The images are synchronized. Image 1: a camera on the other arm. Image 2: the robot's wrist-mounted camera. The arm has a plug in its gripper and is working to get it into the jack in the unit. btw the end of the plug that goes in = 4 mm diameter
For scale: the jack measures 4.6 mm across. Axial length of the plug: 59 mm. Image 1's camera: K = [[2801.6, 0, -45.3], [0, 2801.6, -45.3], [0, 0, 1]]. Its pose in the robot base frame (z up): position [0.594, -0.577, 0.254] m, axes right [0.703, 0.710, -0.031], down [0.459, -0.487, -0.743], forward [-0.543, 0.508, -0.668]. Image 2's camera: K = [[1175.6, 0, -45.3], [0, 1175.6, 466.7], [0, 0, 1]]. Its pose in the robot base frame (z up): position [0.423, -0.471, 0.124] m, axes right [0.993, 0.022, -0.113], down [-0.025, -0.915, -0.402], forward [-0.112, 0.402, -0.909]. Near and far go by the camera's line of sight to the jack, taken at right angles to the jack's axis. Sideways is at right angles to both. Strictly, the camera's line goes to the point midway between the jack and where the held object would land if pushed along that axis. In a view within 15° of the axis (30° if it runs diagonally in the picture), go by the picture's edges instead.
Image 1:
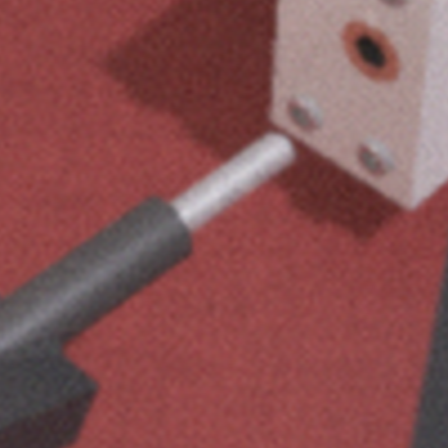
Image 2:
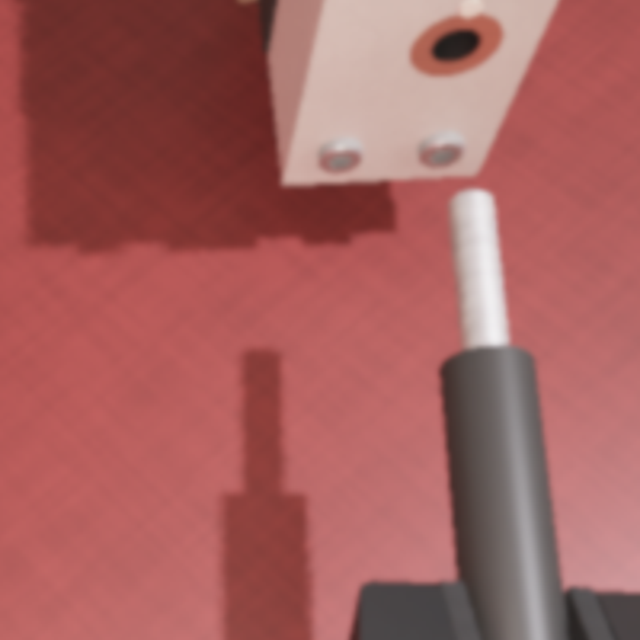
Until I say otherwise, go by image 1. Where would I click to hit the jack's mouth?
x=370, y=51
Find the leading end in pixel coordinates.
x=283, y=146
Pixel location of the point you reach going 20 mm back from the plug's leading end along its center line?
x=154, y=236
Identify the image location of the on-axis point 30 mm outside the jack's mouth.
x=194, y=191
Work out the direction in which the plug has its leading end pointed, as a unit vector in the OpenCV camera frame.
[0.75, -0.46, 0.47]
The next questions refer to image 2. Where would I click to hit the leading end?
x=469, y=198
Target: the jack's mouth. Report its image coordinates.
x=455, y=45
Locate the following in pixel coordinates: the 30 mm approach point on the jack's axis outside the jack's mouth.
x=507, y=312
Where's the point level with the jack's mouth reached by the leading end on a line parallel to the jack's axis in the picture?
x=446, y=74
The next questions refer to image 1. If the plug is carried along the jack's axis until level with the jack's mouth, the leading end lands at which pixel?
x=369, y=77
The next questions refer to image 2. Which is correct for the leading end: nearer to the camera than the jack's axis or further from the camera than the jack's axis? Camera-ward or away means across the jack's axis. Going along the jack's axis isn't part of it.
Further
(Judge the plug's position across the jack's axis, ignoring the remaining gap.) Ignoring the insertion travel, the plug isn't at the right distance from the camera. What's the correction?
Bring it closer to the camera.
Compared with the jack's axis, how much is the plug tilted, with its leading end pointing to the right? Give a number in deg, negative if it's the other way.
4
